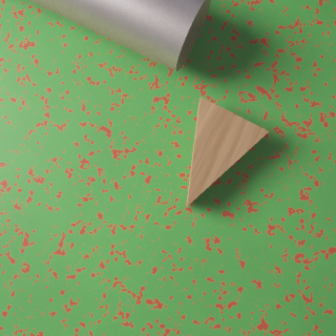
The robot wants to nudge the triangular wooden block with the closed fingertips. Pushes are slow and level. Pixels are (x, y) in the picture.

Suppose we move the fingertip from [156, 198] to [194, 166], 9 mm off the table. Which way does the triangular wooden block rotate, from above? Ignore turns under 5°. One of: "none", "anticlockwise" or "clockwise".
anticlockwise
